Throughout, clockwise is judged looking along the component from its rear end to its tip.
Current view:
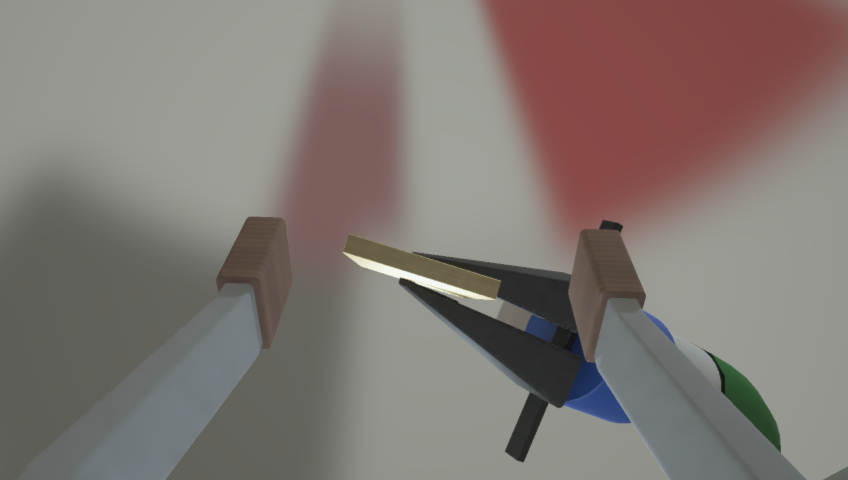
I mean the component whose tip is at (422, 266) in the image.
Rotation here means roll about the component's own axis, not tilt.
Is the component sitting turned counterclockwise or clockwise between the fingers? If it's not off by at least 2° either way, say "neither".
Clockwise
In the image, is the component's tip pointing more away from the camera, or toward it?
Toward
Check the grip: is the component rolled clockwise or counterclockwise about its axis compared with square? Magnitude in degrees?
7° clockwise
